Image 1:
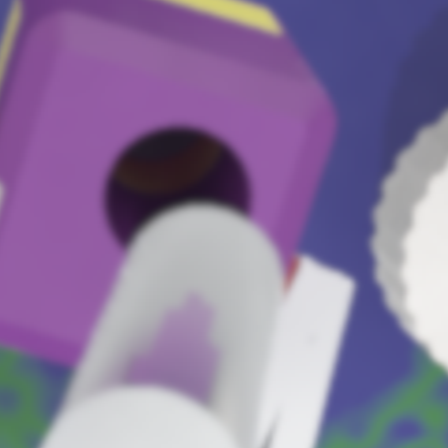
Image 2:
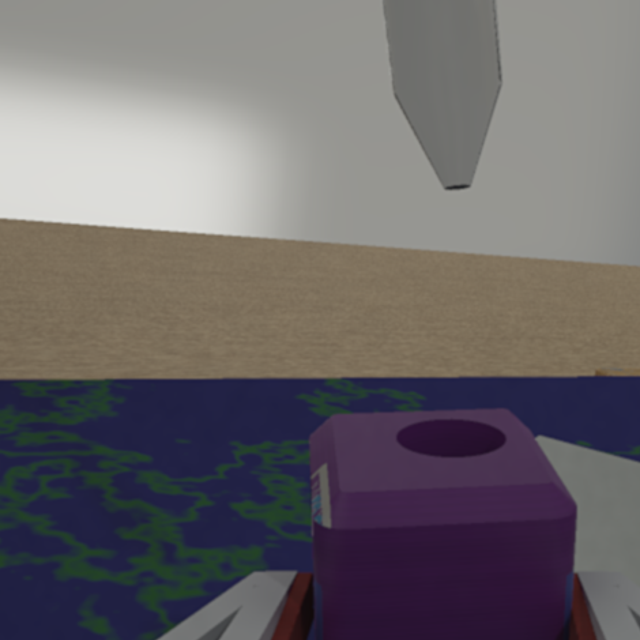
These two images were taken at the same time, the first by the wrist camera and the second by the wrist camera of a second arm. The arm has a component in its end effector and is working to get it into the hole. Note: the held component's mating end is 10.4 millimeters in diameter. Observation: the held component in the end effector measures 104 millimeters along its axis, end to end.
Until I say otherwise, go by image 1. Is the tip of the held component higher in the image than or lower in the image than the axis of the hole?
higher
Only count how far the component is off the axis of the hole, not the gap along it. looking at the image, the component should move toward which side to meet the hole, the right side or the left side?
the left side
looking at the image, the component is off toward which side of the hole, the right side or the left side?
the right side
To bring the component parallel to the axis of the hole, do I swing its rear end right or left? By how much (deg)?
right, 8°
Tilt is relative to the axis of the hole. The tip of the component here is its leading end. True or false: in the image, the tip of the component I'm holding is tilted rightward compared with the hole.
True
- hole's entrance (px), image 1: (177, 199)
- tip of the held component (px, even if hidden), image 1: (212, 253)
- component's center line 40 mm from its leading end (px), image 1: (160, 423)
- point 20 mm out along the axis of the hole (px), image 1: (193, 256)
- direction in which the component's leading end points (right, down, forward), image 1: [0.12, -0.22, 0.97]
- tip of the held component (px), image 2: (457, 187)
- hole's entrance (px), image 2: (451, 437)
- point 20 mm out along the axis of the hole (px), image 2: (454, 244)
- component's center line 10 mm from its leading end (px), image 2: (446, 80)
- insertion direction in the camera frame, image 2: [-0.02, 0.95, 0.31]
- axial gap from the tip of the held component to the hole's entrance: 25.3 mm
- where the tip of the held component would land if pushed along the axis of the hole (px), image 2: (453, 431)
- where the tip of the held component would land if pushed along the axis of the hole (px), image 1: (190, 180)
